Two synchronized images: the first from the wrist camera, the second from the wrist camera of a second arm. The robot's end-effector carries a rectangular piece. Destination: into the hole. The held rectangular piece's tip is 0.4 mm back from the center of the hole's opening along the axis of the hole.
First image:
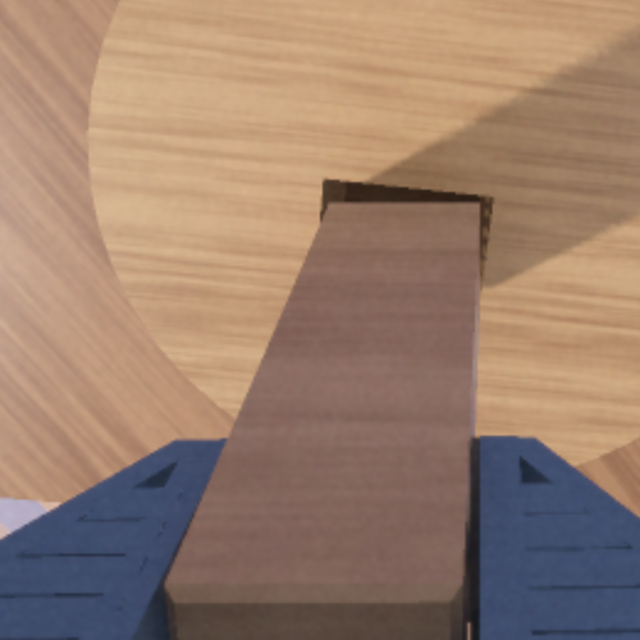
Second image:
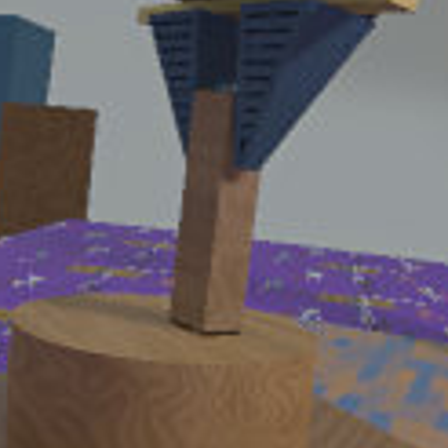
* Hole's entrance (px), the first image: (402, 245)
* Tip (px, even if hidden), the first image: (406, 248)
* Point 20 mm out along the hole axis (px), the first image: (391, 311)
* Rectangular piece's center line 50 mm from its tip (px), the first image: (361, 463)
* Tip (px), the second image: (204, 325)
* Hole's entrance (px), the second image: (204, 327)
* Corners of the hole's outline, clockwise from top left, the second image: (164, 319), (211, 319), (245, 335), (196, 336)
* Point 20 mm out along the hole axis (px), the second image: (210, 266)
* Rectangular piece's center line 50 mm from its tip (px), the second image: (222, 171)
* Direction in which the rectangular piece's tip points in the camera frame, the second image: [-0.14, 0.97, 0.21]
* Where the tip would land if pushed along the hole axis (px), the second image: (204, 326)
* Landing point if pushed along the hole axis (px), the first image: (406, 247)

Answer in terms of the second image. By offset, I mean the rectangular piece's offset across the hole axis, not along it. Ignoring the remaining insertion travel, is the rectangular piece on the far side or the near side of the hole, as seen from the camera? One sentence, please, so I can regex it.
It is on the far side.

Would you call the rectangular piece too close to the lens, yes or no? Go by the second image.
No

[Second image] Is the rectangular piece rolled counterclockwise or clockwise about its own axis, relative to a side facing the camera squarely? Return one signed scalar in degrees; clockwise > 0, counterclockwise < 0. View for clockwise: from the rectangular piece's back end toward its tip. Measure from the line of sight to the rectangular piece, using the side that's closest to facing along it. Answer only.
-35

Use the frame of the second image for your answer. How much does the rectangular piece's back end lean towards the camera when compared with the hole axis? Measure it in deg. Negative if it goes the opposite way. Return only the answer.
1

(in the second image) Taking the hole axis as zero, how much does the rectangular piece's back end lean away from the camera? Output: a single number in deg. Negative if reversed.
-1

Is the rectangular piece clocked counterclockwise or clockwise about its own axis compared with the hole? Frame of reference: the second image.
Counterclockwise
